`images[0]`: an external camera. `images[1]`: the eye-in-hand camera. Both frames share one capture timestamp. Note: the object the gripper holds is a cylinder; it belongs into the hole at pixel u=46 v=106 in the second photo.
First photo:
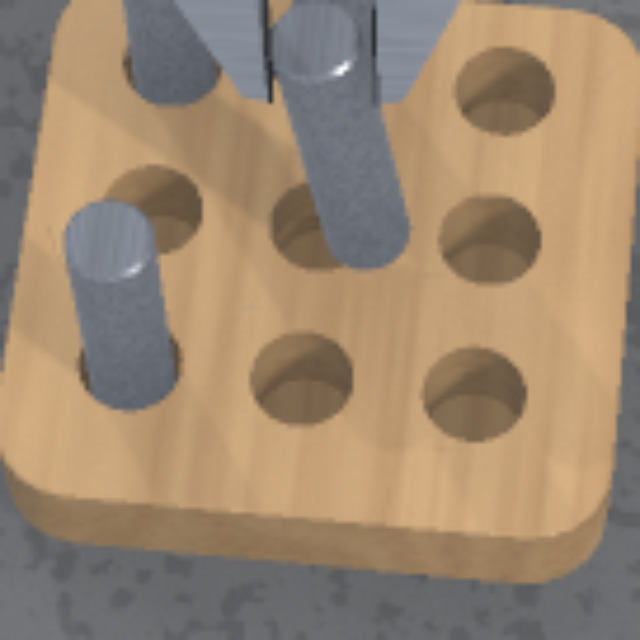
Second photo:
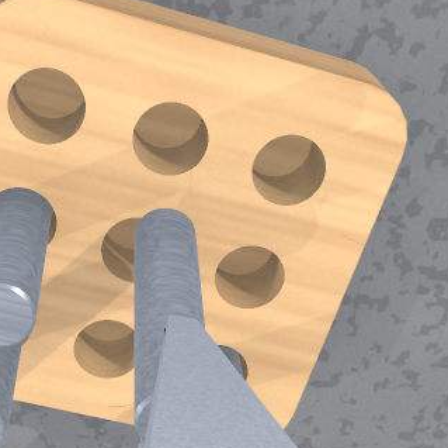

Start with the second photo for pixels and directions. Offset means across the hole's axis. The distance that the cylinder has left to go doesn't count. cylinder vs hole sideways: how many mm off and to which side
24 mm, right

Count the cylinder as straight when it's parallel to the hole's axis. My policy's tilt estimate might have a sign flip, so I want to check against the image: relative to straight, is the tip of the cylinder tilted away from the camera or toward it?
The tip is tilted toward the camera.

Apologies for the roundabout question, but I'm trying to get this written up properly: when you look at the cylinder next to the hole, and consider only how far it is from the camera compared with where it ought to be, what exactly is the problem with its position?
It's too far from the camera

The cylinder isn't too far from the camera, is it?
Yes, it is.

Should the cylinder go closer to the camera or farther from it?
Closer
